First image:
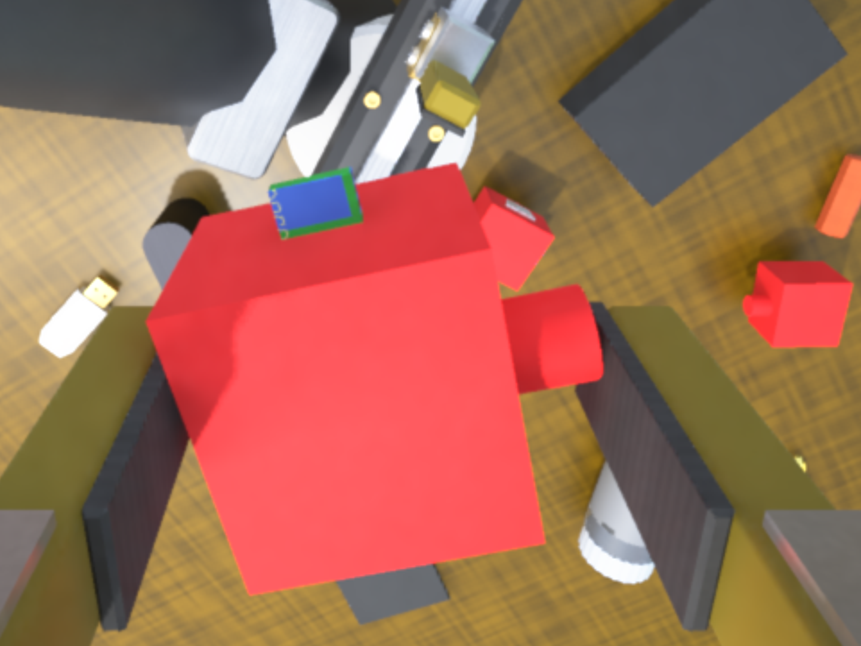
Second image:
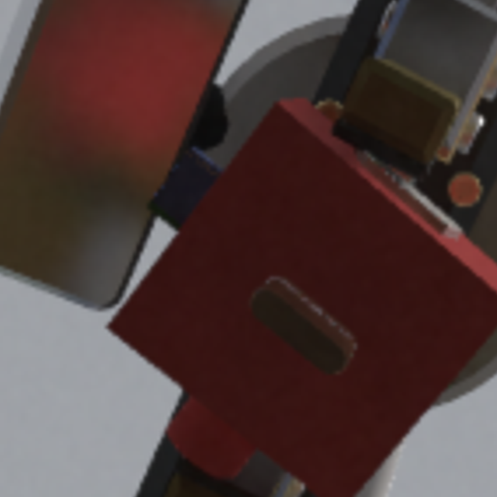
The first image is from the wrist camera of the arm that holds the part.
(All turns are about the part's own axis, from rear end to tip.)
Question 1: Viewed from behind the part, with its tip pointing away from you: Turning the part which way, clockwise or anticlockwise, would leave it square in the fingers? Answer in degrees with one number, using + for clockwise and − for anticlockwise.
13
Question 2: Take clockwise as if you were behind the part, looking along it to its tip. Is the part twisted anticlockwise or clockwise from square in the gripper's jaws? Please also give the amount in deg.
anticlockwise, 13°
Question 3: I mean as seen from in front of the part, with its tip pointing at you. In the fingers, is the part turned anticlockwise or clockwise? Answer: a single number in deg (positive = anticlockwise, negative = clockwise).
-13
